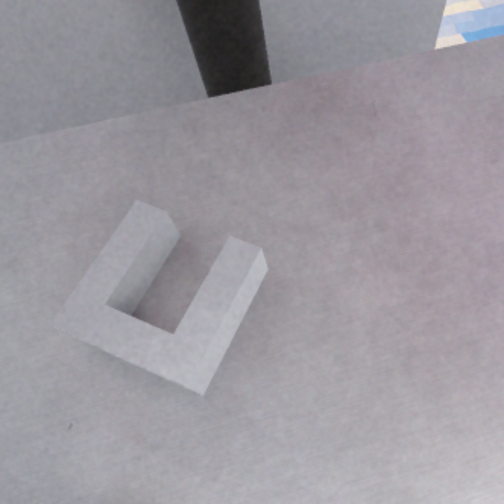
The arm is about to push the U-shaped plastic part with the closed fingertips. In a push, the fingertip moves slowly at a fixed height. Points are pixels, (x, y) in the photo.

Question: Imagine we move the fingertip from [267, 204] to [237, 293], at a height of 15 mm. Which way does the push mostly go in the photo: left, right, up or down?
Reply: down

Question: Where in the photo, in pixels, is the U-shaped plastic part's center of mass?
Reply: [162, 304]

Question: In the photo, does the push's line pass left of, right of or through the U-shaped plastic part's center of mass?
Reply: Right of it

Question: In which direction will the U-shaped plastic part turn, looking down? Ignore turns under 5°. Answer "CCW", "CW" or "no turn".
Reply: CW
